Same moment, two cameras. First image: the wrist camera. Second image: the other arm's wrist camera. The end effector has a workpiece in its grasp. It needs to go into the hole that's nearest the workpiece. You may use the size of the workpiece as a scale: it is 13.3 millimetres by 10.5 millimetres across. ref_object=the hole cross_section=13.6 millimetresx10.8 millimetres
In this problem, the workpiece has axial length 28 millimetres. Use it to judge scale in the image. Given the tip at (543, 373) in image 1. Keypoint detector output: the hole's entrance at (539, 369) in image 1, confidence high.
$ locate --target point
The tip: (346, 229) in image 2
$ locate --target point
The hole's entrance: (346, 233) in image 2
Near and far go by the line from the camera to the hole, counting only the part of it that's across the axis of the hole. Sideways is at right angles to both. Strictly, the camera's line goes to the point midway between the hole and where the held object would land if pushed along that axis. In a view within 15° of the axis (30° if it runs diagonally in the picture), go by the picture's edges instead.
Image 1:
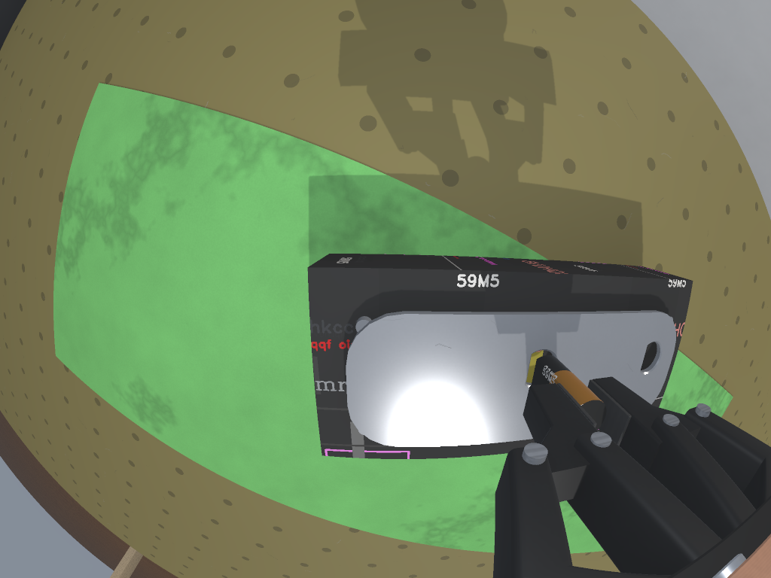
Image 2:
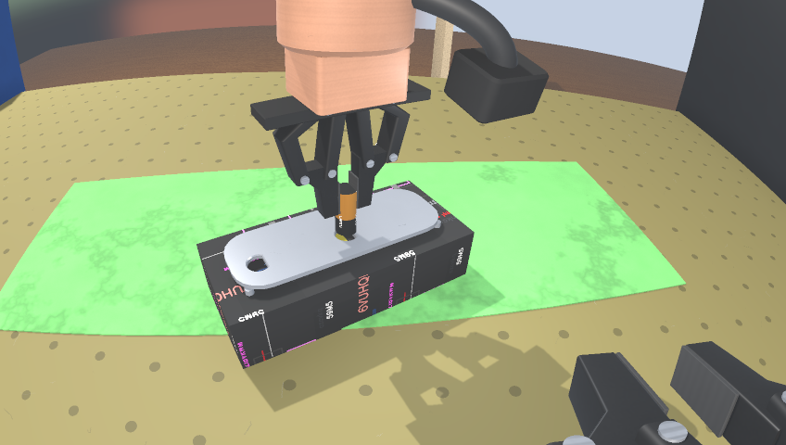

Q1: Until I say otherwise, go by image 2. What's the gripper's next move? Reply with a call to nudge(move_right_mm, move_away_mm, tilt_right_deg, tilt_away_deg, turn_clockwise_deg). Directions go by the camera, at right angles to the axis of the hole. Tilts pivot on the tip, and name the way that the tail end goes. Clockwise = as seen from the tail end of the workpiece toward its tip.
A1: nudge(0.0, 0.0, 0, 0, 0)
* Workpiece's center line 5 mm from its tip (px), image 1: (549, 380)
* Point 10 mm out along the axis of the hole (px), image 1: (552, 383)
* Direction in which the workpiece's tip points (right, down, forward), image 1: [0.01, -0.22, 0.97]
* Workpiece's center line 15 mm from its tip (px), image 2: (346, 208)
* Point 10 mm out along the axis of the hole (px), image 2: (346, 219)
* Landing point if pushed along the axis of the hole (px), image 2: (346, 233)
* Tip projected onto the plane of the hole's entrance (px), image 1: (539, 369)
